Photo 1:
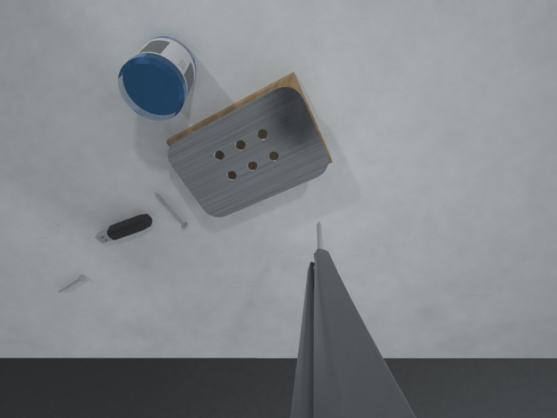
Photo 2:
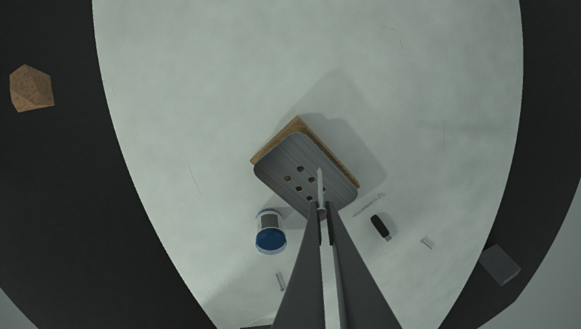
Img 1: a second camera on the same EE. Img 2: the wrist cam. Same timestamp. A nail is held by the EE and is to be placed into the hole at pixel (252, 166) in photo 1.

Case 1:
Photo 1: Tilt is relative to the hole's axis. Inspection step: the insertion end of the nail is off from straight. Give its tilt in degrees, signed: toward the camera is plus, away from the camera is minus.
-3°

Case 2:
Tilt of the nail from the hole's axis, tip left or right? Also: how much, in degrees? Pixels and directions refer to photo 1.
Right, 4°

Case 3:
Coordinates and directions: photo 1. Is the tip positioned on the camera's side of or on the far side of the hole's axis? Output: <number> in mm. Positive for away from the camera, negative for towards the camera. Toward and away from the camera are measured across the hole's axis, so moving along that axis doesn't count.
10.9
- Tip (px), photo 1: [318, 221]
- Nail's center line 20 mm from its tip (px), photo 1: [320, 244]
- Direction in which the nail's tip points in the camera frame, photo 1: [0.10, -0.46, 0.88]
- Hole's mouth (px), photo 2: [311, 180]
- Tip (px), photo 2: [319, 167]
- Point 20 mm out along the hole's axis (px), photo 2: [312, 194]
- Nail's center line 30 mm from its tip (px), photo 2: [320, 201]
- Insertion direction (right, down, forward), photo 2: [0.03, -0.52, 0.85]
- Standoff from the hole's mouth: 42.0 mm
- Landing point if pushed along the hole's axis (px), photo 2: [315, 138]
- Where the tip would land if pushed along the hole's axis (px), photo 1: [312, 184]

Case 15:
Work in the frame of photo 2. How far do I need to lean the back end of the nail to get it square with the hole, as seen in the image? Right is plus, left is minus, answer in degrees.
3°

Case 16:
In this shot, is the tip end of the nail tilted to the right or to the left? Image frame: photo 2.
It's tilted to the right.
